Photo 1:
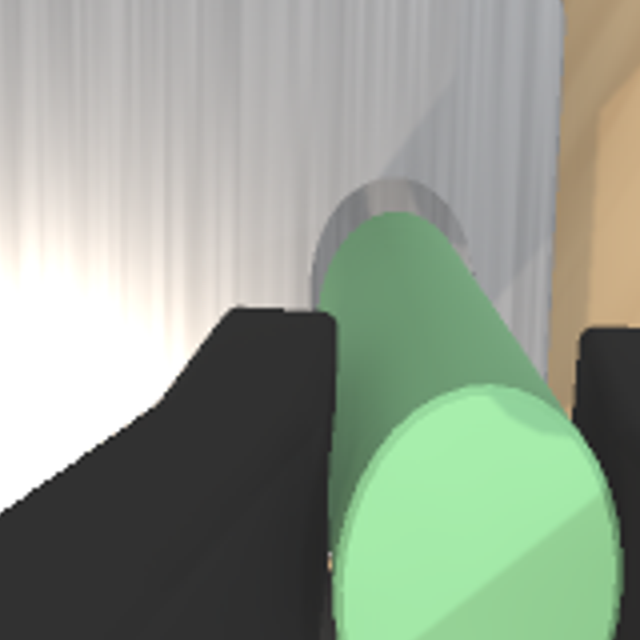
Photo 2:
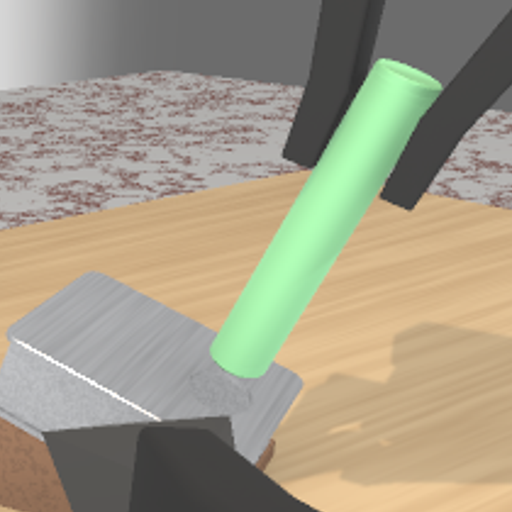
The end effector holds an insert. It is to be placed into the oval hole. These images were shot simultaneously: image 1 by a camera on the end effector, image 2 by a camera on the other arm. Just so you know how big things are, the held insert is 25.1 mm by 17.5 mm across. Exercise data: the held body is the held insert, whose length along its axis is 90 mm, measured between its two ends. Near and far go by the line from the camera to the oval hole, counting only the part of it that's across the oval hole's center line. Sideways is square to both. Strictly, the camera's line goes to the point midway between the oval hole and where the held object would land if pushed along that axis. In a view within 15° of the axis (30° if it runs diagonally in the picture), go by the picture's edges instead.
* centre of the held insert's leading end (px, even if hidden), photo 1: [393, 319]
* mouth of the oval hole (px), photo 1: [391, 289]
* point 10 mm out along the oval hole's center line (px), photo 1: [393, 306]
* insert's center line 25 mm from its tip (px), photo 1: [408, 364]
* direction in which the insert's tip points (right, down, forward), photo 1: [-0.07, -0.18, 0.98]
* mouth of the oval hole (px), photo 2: [220, 391]
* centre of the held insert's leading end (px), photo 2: [237, 359]
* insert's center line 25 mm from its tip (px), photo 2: [280, 289]
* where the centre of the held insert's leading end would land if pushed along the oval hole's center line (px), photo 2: [219, 392]
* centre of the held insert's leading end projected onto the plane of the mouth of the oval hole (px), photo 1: [391, 298]
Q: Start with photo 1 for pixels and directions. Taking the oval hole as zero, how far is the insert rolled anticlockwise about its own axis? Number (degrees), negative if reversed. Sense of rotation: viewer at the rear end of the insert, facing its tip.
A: -1
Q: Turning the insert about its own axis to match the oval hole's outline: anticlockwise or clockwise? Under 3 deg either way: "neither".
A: neither
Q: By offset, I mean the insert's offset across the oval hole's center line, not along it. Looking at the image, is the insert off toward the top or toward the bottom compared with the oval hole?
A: It's off toward the bottom of the image.
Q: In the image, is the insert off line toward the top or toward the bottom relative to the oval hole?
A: Toward the bottom
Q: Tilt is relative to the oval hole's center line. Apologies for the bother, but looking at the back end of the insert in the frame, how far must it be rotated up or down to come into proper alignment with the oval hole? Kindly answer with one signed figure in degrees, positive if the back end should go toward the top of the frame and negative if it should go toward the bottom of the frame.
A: -2°
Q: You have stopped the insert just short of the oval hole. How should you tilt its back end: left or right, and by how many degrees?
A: Left, 2°
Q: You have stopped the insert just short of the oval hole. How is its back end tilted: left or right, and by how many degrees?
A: Right, 2°
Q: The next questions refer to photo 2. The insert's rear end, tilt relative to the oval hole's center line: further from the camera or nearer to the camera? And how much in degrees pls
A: further, 2 deg
